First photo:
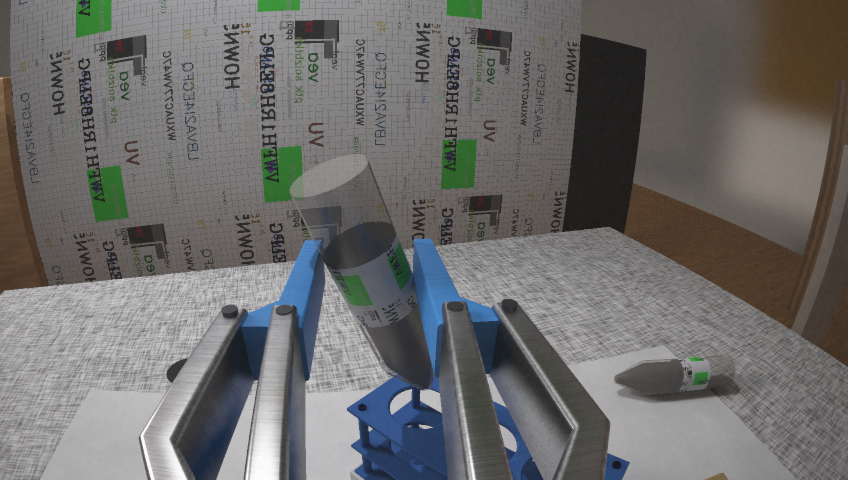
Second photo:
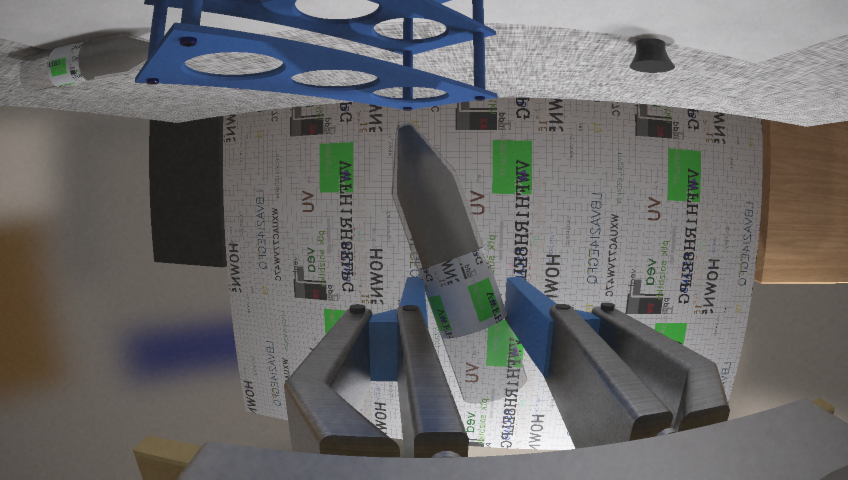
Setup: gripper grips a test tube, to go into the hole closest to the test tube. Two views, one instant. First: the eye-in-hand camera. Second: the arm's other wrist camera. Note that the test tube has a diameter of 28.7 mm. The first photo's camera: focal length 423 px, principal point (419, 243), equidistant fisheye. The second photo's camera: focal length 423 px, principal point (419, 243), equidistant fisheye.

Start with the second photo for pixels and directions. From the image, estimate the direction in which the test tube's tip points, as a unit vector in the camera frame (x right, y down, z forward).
[-0.33, -0.94, 0.02]

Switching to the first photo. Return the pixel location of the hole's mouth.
(420, 405)

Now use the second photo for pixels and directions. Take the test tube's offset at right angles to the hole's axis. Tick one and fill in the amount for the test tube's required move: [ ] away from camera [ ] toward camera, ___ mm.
Toward camera, 1.4 mm

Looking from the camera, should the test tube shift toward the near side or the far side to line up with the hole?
Near side

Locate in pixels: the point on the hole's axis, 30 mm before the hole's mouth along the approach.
(409, 166)

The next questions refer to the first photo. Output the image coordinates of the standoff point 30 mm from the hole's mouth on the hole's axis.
(422, 360)

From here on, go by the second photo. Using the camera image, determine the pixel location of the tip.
(404, 126)

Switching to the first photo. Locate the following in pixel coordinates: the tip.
(425, 384)

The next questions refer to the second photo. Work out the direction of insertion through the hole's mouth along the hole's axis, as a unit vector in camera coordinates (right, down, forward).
[0.00, -0.99, -0.15]

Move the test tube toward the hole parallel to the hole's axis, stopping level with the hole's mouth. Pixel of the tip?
(404, 96)

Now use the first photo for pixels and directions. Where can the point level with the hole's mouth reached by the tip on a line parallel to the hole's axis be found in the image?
(424, 403)

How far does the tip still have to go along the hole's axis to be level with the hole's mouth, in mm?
13.0 mm

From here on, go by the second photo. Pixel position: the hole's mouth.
(409, 95)

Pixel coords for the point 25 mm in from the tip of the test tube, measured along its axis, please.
(423, 181)

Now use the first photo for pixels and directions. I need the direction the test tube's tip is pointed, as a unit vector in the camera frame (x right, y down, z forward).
[0.29, 0.79, 0.54]

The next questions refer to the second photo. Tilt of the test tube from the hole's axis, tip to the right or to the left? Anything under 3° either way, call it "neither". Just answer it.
Left

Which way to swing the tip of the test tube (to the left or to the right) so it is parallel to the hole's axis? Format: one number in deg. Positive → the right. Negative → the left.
19

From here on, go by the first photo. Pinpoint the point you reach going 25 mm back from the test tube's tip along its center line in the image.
(410, 353)

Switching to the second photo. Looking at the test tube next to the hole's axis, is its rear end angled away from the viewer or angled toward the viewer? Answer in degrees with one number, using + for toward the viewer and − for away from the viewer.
10

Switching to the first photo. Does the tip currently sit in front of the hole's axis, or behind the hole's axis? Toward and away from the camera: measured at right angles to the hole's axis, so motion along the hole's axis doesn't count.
Behind

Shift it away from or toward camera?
Toward

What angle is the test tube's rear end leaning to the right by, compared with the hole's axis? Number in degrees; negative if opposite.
-18
